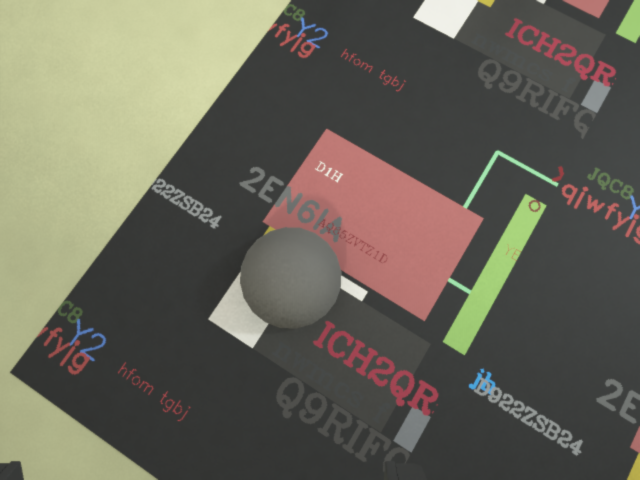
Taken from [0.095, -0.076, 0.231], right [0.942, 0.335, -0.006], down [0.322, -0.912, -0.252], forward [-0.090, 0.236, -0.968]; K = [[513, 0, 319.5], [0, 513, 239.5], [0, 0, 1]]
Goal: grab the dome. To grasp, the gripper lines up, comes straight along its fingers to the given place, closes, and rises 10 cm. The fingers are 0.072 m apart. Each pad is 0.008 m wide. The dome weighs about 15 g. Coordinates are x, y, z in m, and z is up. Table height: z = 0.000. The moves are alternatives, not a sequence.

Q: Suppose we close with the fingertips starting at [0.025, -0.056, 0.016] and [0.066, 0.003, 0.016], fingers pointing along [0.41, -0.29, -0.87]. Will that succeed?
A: No

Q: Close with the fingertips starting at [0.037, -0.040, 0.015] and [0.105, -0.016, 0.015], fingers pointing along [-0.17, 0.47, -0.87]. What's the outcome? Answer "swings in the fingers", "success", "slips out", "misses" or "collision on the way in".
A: slips out
